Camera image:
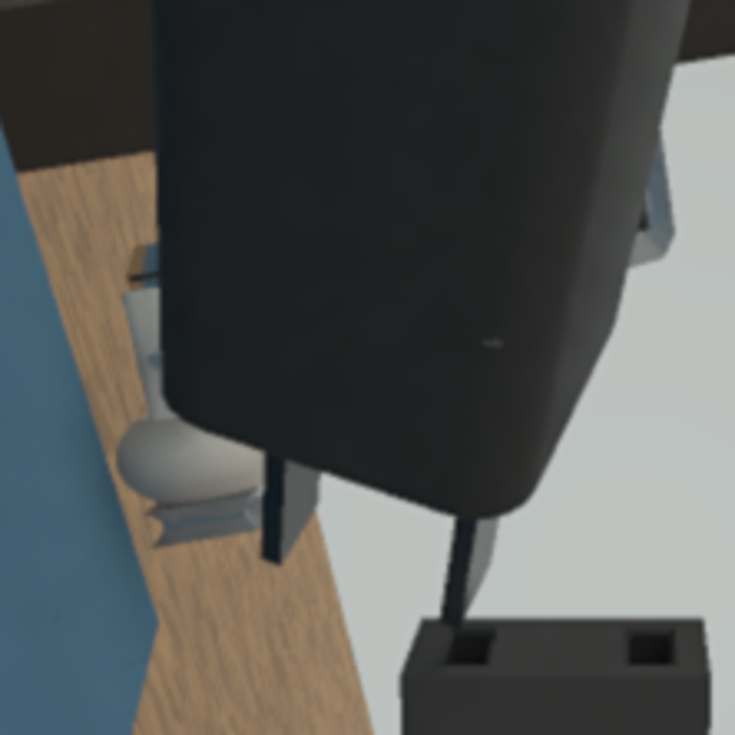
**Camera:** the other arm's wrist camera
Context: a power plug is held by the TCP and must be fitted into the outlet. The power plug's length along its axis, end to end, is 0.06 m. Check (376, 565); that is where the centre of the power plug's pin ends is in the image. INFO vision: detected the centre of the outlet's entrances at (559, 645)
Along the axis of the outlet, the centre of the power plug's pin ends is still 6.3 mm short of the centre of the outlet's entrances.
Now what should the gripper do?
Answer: Tilt the power plug's back end 7° to the left and 33° away from the viewer, pivoting on its tip. Turn it 13° anticlockwise, as seen from its back end. Shift the power plug 12.3 mm to the right and 0.5 mm away from the viewer. Then guide it straight in.

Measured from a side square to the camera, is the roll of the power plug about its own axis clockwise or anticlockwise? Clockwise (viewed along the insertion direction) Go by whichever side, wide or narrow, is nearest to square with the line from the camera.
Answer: Clockwise
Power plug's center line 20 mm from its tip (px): (401, 345)
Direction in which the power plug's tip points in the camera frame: [-0.18, 0.65, 0.74]
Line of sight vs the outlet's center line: 71°
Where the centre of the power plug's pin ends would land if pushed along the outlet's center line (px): (380, 653)
